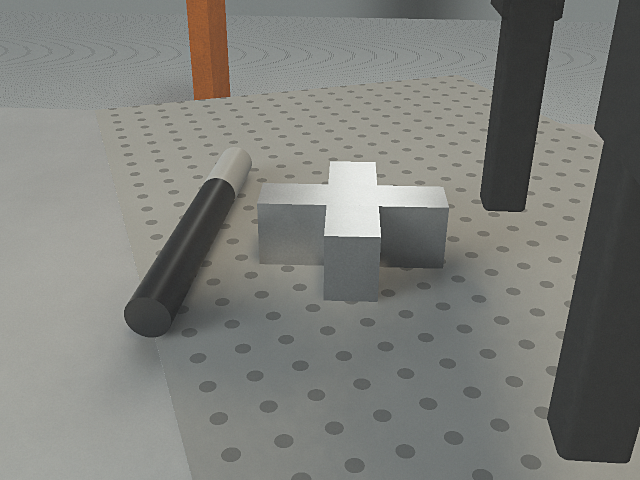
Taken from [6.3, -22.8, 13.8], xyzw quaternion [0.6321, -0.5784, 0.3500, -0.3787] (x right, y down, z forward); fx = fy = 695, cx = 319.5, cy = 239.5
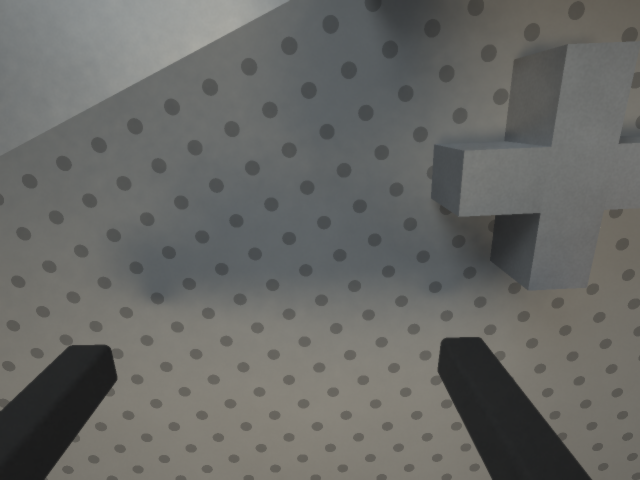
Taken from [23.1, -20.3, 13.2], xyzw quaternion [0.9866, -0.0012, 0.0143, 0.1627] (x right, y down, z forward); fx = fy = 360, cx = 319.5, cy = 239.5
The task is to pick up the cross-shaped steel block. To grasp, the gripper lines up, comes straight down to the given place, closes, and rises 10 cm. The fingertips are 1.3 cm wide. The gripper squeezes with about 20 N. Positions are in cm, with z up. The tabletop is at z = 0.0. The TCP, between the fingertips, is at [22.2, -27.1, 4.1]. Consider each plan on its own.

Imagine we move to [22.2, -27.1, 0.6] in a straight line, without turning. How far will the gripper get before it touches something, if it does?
All the way

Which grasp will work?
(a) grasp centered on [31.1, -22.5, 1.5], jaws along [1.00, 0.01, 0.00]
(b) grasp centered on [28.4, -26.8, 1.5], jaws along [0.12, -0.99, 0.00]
(a)

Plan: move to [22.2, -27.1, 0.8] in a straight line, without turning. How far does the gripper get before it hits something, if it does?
All the way
